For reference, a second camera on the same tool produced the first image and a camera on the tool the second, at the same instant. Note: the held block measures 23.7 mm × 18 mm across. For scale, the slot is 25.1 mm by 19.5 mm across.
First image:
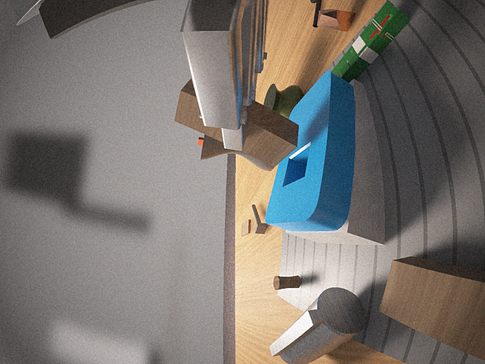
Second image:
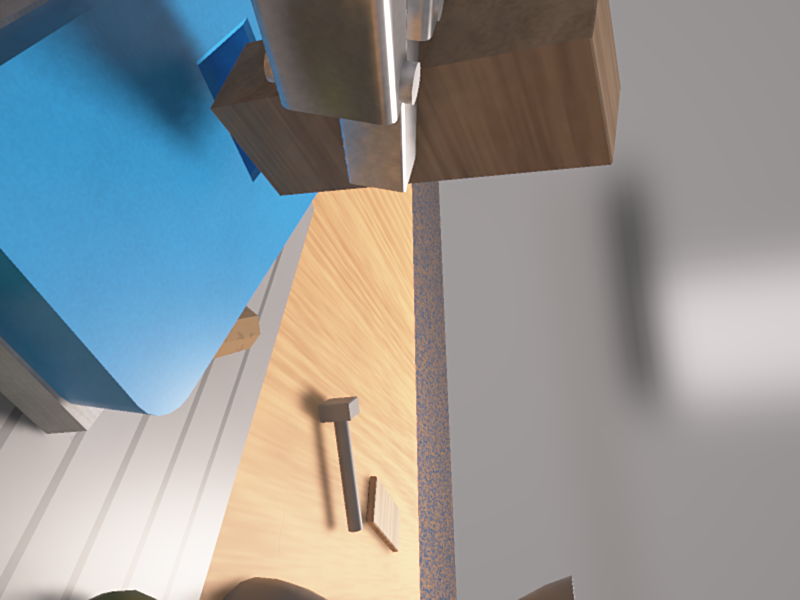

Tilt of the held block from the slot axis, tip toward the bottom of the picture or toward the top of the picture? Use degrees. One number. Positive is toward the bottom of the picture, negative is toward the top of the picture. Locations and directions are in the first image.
+5
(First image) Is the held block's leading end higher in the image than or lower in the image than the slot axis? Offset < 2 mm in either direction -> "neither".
Higher
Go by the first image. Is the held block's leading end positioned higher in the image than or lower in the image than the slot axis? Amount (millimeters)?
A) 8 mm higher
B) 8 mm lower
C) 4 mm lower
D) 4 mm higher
A
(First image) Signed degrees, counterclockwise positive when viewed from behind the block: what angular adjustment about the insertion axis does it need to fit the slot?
-13
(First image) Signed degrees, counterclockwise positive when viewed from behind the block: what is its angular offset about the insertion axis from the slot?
+13
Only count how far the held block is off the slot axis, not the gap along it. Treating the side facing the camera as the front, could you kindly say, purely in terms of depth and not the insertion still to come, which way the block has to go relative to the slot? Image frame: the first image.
Toward the front
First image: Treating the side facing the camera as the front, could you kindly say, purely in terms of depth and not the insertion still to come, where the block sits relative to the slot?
Behind it
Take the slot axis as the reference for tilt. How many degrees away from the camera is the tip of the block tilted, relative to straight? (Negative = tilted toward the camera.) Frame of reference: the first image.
3°
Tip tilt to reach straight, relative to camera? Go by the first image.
3° toward the camera.
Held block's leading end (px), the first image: (287,146)
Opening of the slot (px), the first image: (295,165)
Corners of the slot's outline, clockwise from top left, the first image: (289,158), (309,143), (303,175), (283,185)
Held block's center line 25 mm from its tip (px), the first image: (250,127)
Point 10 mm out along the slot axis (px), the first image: (281,159)
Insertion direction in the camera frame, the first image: [0.93, 0.33, 0.16]
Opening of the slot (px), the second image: (250,101)
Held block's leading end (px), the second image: (262,122)
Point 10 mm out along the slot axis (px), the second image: (290,96)
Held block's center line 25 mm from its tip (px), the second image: (370,104)
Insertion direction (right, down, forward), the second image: [-0.93, -0.03, 0.37]
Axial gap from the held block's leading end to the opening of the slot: 8 mm
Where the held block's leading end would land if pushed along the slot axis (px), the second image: (229,125)
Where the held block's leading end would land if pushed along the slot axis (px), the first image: (298,151)
